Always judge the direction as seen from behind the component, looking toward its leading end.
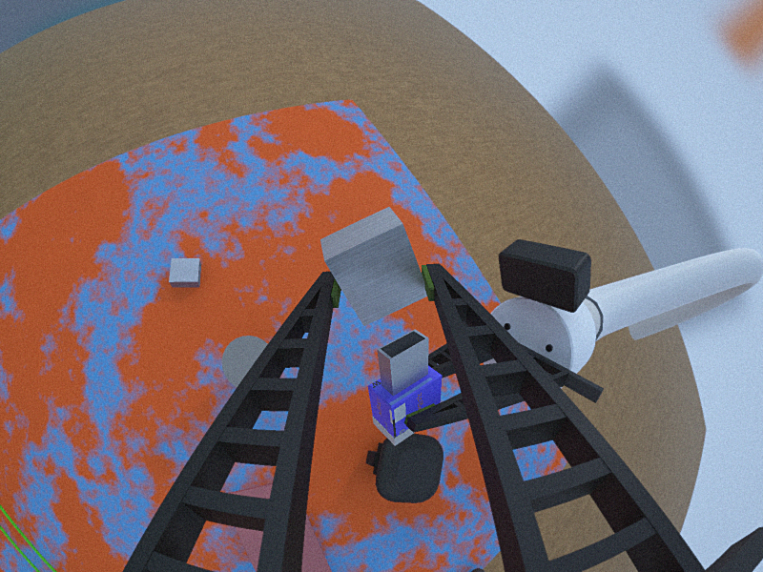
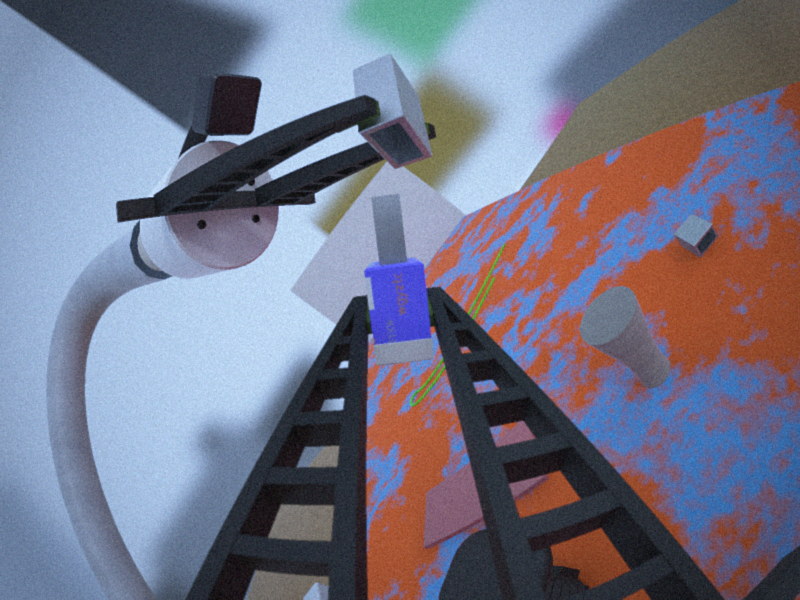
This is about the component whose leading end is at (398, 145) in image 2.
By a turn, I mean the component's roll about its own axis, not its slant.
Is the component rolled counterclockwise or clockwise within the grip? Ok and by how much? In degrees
13° counterclockwise
